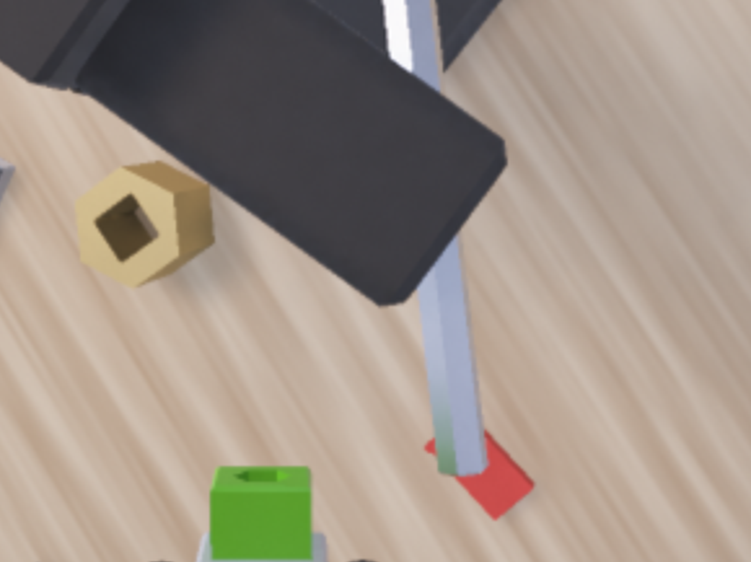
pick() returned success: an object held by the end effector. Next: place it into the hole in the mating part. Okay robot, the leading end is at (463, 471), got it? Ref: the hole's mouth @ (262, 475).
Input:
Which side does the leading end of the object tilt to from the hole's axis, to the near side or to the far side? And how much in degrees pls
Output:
near side, 2 deg

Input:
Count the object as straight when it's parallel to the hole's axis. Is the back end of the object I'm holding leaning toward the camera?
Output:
No.

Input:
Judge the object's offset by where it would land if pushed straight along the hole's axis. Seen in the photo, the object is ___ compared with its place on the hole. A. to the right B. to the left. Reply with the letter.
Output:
A

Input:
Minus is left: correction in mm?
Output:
-19.6 mm

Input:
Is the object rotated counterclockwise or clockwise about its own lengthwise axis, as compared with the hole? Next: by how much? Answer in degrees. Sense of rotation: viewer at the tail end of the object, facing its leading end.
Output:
counterclockwise, 12 deg

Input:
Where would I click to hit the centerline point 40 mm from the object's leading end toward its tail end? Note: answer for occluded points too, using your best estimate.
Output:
(417, 64)

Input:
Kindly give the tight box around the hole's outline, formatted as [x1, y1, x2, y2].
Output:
[234, 470, 289, 482]

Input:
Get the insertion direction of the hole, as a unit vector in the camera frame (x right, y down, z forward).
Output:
[0.01, 1.00, 0.05]

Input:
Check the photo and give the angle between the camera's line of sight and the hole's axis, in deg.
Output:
76 deg

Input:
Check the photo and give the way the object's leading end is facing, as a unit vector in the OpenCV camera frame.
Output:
[0.11, 0.99, 0.00]

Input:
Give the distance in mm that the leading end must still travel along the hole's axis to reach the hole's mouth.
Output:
0.4 mm

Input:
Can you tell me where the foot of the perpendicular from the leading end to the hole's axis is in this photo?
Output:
(262, 472)

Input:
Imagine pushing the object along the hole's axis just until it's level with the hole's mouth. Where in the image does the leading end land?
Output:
(463, 475)
